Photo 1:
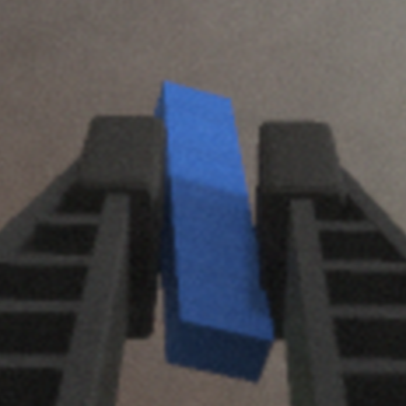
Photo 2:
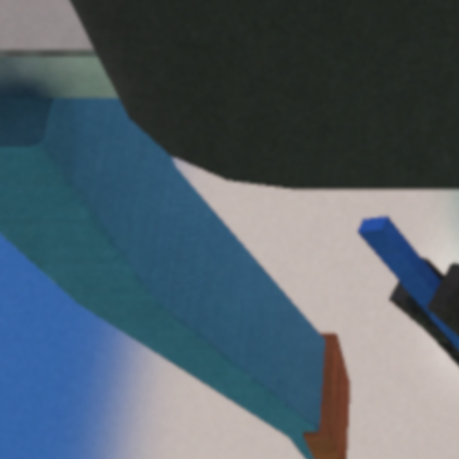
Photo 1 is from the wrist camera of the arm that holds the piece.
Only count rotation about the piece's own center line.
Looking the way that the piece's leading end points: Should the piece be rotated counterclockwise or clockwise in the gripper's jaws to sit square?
counterclockwise
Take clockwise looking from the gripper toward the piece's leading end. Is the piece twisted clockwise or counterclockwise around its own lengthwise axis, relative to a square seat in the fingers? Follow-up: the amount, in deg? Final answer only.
clockwise, 16°
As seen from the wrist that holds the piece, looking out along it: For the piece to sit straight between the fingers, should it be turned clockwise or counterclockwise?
counterclockwise
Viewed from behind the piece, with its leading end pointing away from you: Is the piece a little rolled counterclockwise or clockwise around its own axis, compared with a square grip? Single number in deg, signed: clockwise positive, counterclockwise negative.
16
